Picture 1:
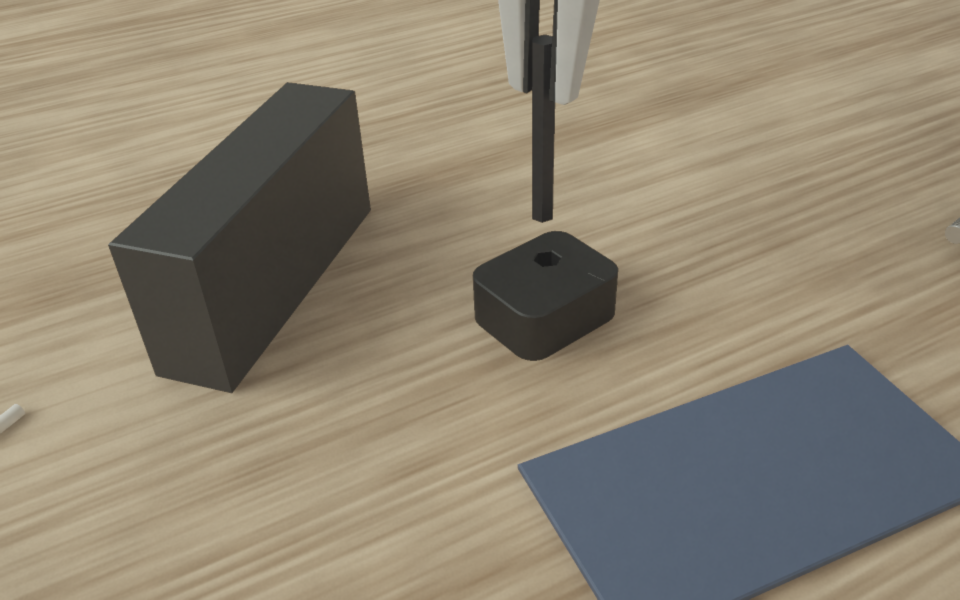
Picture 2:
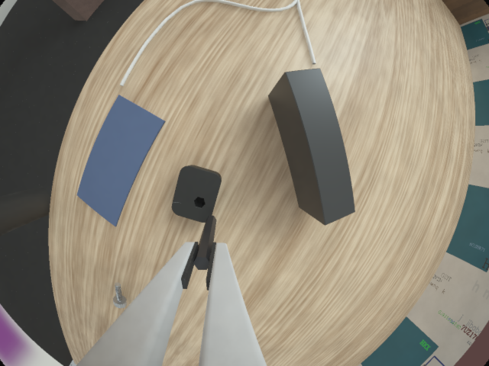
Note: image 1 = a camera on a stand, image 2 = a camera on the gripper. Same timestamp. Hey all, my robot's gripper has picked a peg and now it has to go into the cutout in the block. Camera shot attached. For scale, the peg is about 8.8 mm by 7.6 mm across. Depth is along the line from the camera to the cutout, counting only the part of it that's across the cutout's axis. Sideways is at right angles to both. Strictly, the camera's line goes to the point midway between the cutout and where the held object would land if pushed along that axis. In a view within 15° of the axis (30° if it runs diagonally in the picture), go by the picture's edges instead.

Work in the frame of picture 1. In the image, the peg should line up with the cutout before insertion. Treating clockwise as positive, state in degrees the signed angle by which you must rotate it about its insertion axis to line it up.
+16°
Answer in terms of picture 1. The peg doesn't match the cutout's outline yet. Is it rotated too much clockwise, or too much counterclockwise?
It's rotated too much counterclockwise.
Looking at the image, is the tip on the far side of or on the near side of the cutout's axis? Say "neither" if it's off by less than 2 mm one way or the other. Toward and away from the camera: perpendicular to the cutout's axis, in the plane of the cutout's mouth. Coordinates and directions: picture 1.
Far side
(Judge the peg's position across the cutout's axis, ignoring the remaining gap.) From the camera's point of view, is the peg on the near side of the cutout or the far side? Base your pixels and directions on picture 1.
The far side.
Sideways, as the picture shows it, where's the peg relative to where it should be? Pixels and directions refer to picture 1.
Too far left
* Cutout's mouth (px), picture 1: (547, 258)
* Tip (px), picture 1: (542, 216)
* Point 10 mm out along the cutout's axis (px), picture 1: (547, 235)
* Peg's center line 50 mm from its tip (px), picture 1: (543, 91)
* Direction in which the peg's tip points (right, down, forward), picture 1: [0.03, 0.77, 0.63]
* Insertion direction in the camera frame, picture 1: [0.03, 0.77, 0.63]
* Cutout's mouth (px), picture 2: (199, 202)
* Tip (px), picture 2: (211, 219)
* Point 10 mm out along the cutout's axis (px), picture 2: (197, 205)
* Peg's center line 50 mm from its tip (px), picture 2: (205, 247)
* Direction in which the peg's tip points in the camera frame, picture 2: [-0.10, -0.13, 0.99]
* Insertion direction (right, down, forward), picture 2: [-0.10, -0.13, 0.99]
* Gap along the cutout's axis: 7 mm
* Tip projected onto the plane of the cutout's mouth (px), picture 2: (212, 217)
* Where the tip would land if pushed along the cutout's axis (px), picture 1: (542, 232)
